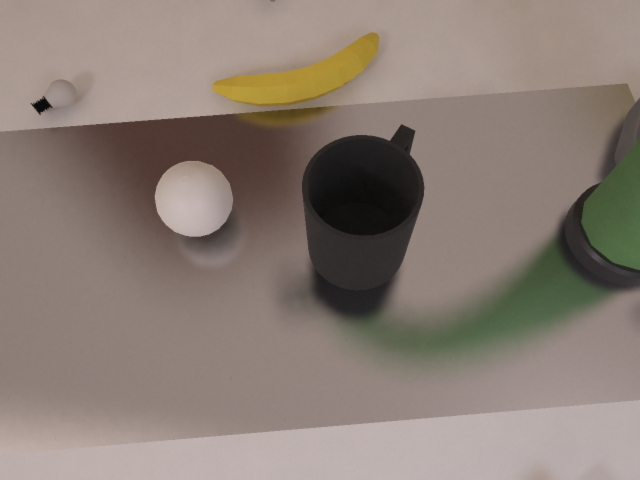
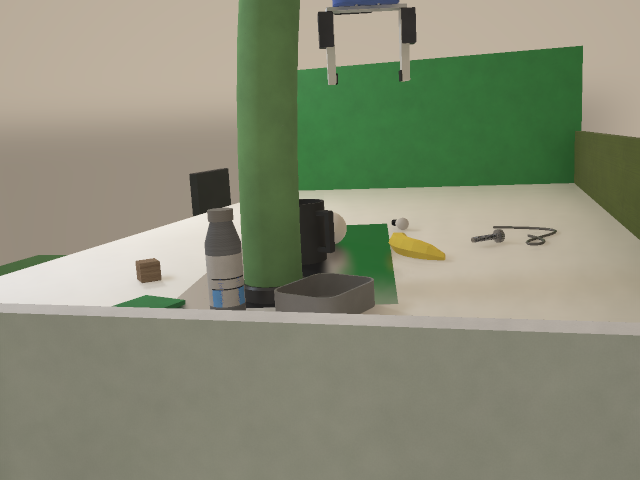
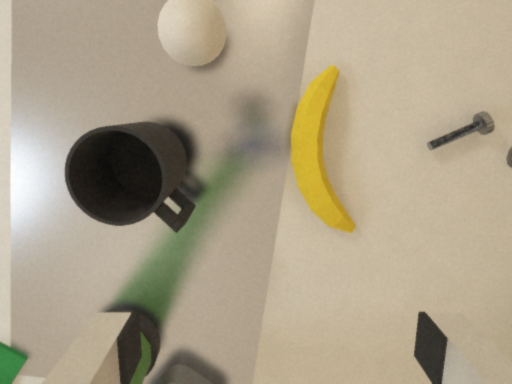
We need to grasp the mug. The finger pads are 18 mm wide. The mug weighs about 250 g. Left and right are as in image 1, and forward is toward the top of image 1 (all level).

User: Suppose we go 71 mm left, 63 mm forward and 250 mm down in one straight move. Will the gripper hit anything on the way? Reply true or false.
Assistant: false
